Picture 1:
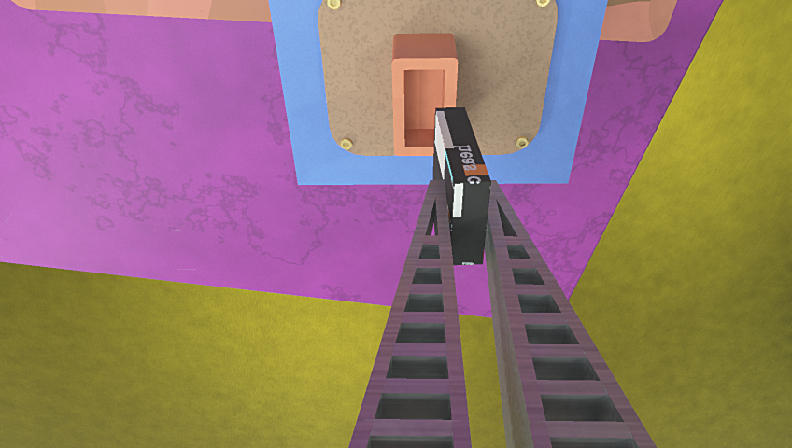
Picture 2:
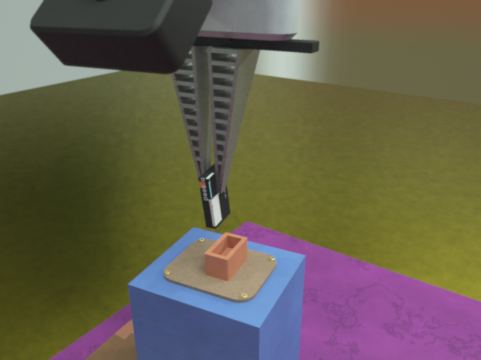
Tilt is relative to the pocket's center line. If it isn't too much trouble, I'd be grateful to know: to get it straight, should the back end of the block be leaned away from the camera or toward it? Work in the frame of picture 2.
Away
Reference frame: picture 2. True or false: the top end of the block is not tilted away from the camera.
True
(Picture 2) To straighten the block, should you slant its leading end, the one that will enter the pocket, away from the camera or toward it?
toward
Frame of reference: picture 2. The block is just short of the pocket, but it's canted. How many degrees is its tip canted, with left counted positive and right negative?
-6°
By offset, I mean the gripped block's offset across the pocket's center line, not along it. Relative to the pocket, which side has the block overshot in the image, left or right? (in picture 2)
Left
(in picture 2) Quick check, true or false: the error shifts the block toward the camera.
False
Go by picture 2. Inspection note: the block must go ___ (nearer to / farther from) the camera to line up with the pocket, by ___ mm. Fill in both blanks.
Nearer to, 2.8 mm
